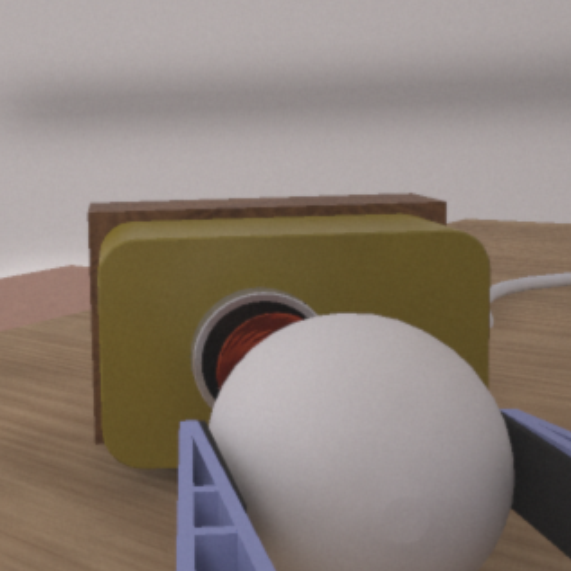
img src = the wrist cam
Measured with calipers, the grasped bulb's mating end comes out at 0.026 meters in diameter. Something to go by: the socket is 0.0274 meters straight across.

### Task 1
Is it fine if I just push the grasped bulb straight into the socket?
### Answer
No. Tilt the grasped bulb's back end 3 degrees to the left, pivoting on its leading end. Move the grasped bulb 1.2 mm to the left. Then push it straight in.
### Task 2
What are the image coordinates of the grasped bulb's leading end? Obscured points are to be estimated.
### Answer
x=274, y=369
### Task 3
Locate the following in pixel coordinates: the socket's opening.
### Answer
x=263, y=362
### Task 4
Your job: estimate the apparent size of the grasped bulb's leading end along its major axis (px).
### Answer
111
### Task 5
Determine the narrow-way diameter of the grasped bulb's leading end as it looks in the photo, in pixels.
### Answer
107
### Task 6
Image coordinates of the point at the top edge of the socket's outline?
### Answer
x=265, y=300
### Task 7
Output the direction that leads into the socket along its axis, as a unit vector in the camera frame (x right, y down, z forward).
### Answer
[0.03, -0.12, 0.99]
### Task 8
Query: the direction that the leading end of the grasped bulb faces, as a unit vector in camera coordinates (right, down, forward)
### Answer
[-0.02, -0.11, 0.99]
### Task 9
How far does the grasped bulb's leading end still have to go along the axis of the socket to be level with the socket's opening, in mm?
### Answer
6.5 mm
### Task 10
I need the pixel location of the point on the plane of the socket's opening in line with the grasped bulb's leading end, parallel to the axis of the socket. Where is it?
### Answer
x=269, y=362
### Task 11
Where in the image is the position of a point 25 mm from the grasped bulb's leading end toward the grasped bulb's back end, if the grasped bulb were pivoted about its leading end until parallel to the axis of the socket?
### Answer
x=297, y=405
